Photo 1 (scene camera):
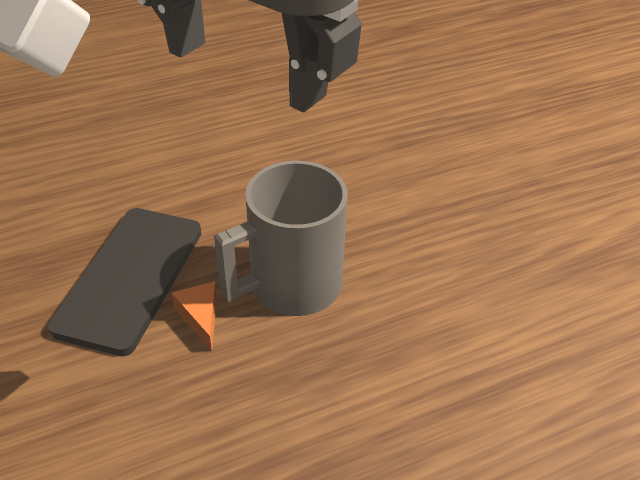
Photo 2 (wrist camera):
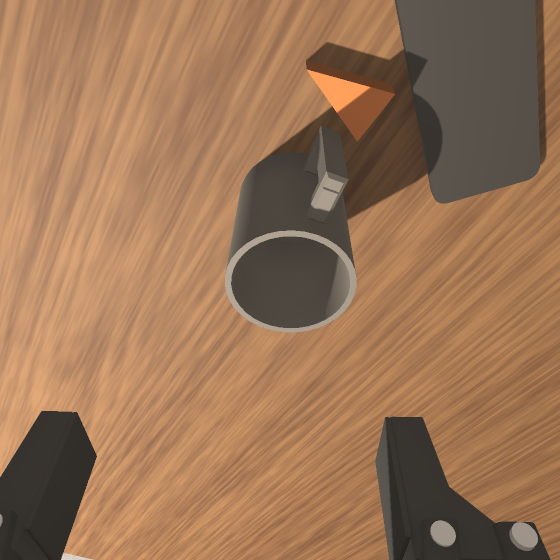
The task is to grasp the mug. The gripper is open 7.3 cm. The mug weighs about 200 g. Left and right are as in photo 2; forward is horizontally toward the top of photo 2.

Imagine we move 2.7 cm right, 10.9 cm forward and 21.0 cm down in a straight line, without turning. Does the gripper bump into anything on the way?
No.
